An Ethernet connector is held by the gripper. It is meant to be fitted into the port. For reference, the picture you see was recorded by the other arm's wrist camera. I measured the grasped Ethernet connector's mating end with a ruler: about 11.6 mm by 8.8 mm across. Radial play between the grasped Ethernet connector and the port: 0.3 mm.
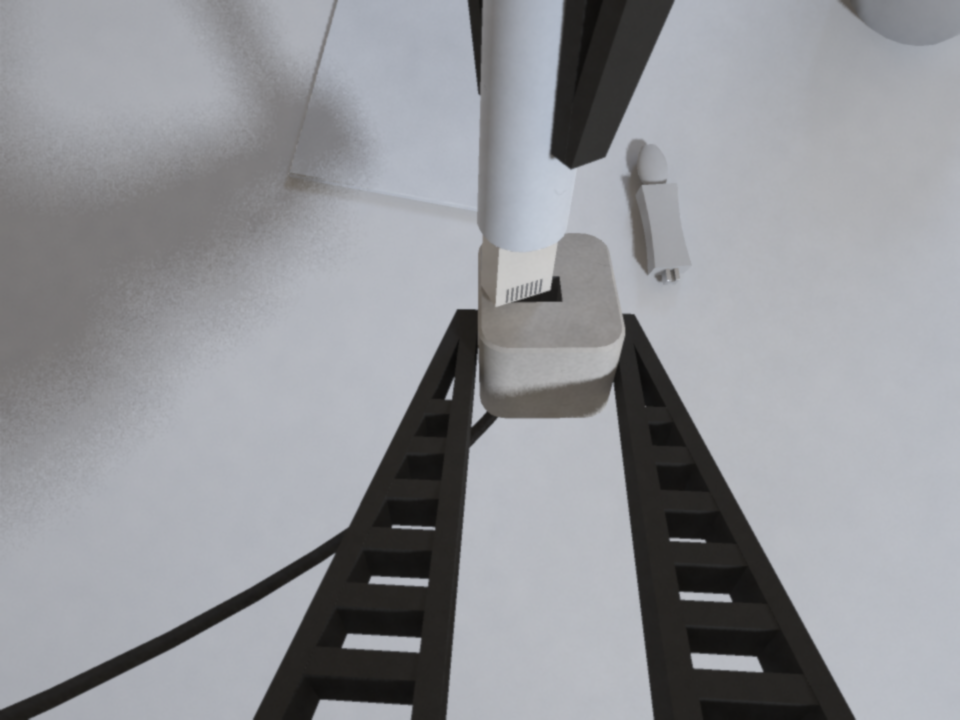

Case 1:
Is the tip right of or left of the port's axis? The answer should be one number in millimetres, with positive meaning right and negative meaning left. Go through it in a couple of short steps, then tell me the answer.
Tip at (515, 288), port at (529, 289)
Gap along the axis ≈ 0.4 mm
Pushed straight in, it lands at (515, 289)
Its miss has a component of 14.5 px left
Scale that way ≈ 5.2 px/mm
Offset = 14.5 / 5.2 = 2.8 mm
Final answer: -2.8
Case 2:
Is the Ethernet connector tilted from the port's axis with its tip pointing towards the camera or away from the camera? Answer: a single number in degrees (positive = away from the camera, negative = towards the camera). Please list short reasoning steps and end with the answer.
Tip at (515, 288)
30 mm back along its center line: (529, 147)
If it were straight, that would be at (521, 147)
The difference has a component of 0.5 px away from the camera
At about 3.6 px/mm, that's 0.5 / 3.6 = 0.1 mm
Its rear end leans asin(0.1 / 30) = 0° that way
Final answer: 0
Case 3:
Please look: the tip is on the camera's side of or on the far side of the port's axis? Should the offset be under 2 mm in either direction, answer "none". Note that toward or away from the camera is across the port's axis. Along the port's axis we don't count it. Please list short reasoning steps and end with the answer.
Tip at (515, 288), port at (529, 289)
Gap along the axis ≈ 0.4 mm
Pushed straight in, it lands at (515, 289)
Its miss has a component of 1.2 px towards the camera
Scale that way ≈ 3.64 px/mm
Offset = 1.2 / 3.64 = 0.3 mm
Final answer: none
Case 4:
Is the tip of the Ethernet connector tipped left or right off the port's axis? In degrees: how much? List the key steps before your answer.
Tip at (515, 288)
30 mm back along its center line: (529, 147)
If it were straight, that would be at (521, 147)
The difference has a component of 7.9 px right
At about 6.5 px/mm, that's 7.9 / 6.5 = 1.2 mm
Its rear end leans asin(1.2 / 30) = 2° that way, so its tip points left
Final answer: Left, 2°
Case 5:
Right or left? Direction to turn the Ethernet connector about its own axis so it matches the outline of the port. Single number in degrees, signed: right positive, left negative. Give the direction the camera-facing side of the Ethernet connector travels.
-25
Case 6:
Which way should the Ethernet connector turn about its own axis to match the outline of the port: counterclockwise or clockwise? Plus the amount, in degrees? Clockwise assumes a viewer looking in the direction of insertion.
Clockwise, 25°
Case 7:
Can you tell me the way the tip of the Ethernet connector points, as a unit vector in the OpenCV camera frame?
[-0.03, 0.63, 0.77]
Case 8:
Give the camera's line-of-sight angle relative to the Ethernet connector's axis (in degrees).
46°
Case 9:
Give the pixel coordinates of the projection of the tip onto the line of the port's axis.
(529, 287)
